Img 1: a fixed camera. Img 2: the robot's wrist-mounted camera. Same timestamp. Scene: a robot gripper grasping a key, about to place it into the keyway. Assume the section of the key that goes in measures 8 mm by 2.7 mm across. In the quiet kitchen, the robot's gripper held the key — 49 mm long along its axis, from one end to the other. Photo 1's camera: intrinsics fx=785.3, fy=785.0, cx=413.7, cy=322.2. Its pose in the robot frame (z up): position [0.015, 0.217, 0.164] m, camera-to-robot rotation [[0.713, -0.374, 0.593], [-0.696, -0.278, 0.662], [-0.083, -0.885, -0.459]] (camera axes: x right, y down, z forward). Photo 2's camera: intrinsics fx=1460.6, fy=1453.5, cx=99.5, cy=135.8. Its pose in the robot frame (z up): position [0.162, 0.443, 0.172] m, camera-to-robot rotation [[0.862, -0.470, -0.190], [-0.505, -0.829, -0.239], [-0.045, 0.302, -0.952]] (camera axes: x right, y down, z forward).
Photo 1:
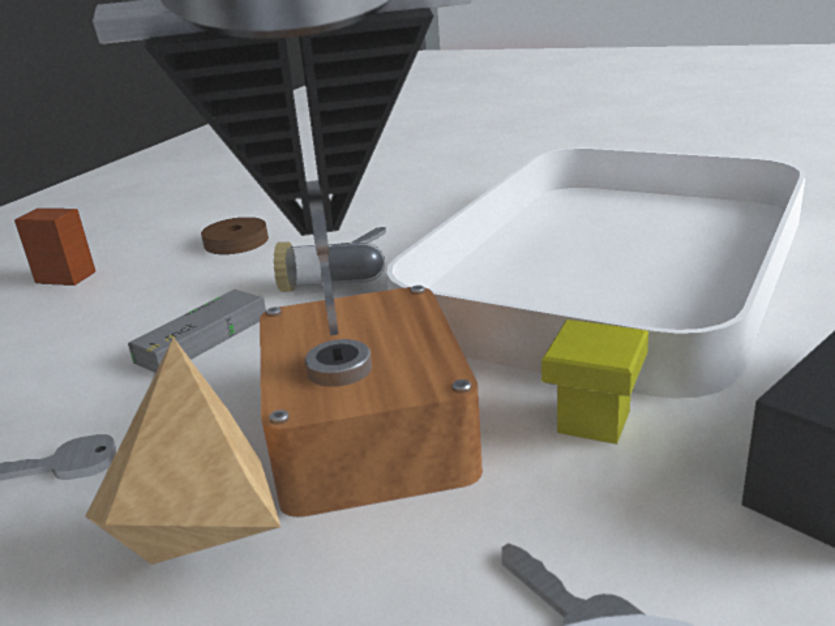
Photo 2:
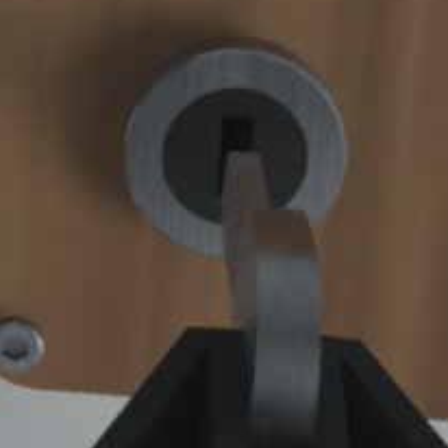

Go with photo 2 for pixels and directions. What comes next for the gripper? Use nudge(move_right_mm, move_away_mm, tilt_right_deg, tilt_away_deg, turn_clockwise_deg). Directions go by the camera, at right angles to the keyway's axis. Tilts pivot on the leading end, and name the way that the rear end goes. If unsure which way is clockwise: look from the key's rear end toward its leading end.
nudge(0.0, 0.1, 0, 1, 0)
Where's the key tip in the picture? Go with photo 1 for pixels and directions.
(334, 333)
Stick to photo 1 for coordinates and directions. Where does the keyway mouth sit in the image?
(337, 354)
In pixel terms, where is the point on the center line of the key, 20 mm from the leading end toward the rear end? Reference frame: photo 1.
(325, 276)
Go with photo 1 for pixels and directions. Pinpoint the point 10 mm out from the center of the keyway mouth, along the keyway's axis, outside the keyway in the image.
(333, 327)
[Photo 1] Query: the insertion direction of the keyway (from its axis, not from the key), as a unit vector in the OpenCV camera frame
[0.08, 0.88, 0.46]
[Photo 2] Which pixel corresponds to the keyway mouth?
(234, 157)
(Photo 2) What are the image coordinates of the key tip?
(238, 184)
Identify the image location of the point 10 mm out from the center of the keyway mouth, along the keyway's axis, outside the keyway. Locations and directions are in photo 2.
(239, 193)
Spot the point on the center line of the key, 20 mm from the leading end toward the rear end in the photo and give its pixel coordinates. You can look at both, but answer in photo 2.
(250, 267)
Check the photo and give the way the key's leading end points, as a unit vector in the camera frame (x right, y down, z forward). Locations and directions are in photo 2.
[0.04, -0.29, 0.96]
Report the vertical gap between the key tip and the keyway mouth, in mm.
7.8
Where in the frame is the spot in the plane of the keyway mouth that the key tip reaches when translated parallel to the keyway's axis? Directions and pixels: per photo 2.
(234, 157)
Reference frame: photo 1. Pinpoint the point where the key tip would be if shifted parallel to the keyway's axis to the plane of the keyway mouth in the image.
(337, 354)
